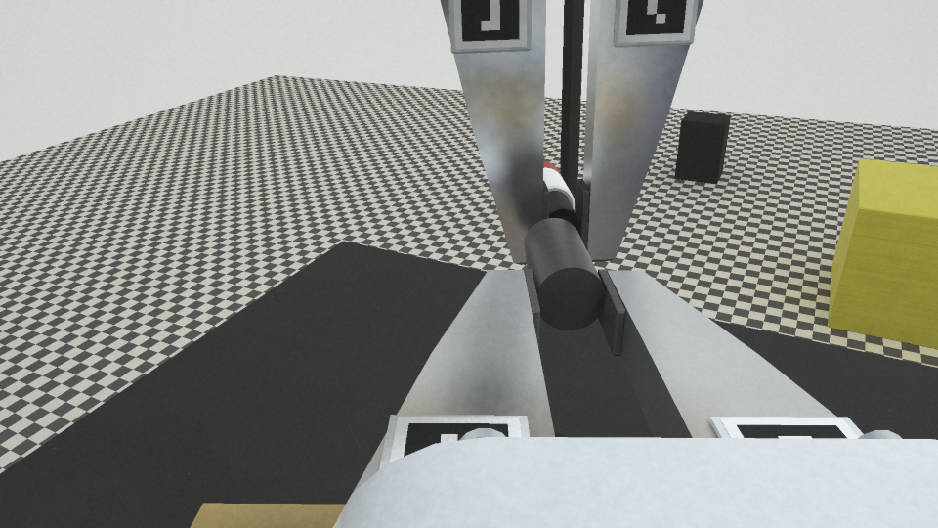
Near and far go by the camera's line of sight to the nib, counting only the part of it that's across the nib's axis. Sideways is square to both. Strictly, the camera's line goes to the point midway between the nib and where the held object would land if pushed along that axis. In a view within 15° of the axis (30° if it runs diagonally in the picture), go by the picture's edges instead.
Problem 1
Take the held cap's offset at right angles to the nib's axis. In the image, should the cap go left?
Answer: No
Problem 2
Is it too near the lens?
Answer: Yes
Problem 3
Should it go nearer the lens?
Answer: No
